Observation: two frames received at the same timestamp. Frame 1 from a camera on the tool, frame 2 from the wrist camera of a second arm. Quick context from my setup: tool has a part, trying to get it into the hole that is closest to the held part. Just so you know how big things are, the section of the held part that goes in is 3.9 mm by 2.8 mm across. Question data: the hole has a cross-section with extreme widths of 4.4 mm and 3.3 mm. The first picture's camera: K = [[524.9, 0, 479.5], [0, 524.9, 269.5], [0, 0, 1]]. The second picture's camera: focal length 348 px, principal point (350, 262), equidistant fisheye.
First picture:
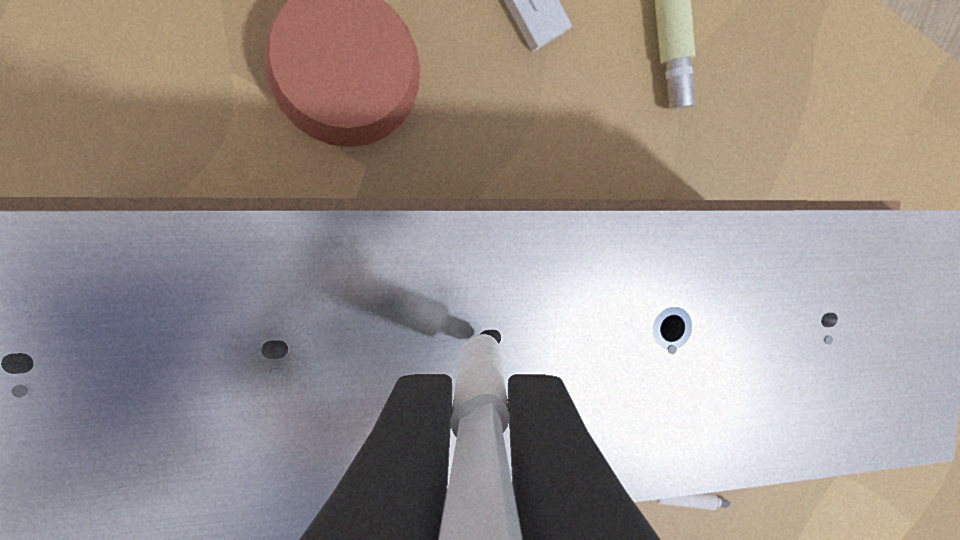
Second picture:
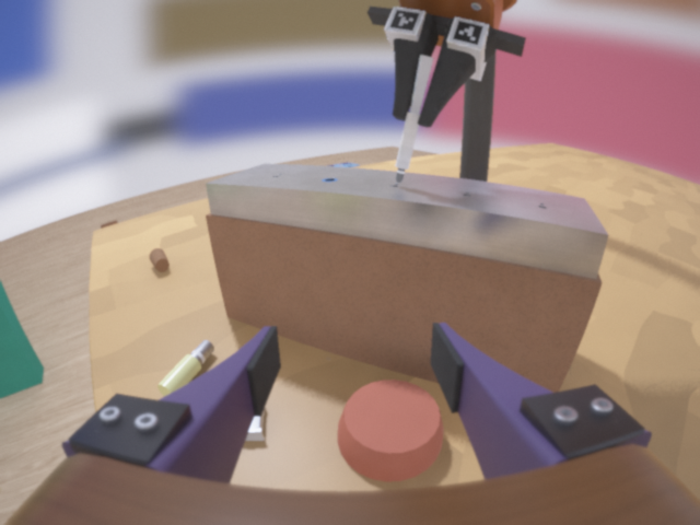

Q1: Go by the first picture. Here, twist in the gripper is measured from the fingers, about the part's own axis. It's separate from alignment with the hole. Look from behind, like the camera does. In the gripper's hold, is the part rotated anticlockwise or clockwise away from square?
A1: It's rotated anticlockwise by 29.6 degrees.
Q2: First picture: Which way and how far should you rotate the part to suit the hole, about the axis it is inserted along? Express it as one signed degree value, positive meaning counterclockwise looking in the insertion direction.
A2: -29.6°
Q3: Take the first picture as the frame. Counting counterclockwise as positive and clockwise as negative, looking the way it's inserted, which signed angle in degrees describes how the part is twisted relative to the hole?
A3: 29.6°
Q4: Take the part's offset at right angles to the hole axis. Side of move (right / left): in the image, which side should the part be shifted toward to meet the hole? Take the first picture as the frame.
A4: Right
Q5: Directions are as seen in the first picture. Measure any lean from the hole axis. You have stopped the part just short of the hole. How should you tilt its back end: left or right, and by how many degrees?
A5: Right, 12.3°
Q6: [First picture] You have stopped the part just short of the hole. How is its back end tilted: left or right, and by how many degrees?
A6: Left, 12.3°
